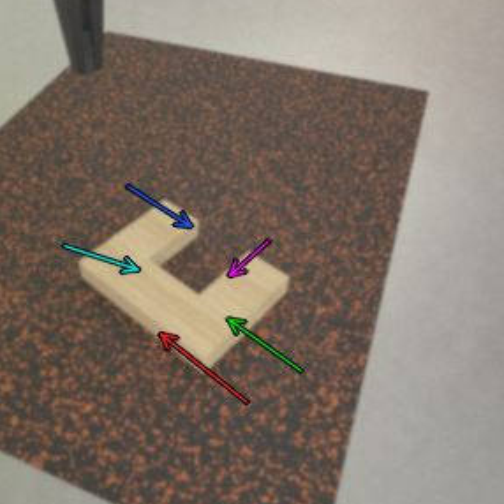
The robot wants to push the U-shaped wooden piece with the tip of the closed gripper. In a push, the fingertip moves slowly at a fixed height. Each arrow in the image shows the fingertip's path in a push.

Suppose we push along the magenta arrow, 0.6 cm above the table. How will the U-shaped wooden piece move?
It slides, and turns clockwise by about 15° (seen from above).
